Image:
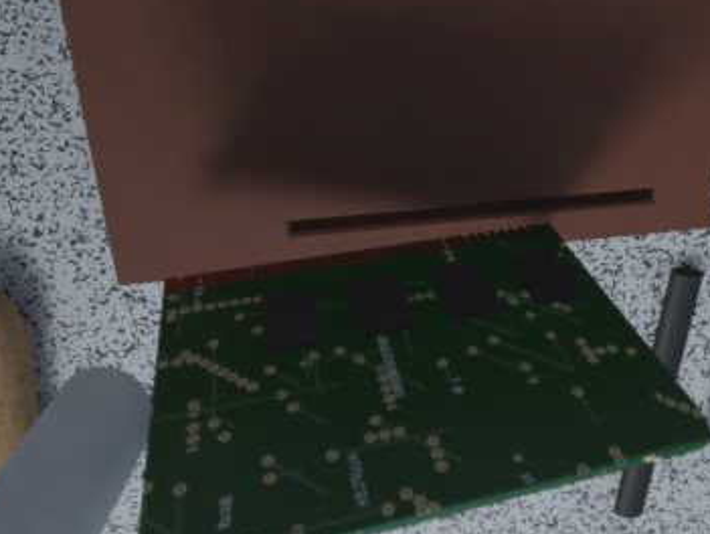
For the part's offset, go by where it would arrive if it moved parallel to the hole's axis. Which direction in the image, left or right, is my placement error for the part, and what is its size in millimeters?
Left, 20 mm
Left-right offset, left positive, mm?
20 mm
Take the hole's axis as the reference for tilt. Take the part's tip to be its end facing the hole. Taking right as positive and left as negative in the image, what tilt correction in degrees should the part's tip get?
10°
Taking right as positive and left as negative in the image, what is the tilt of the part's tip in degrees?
-10°
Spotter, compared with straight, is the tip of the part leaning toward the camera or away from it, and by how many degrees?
Toward the camera, 3°
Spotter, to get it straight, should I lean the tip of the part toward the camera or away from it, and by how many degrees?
Away from the camera, 3°
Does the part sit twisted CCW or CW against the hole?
It sits twisted 3° CW.
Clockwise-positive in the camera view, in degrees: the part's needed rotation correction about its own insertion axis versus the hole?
-3°
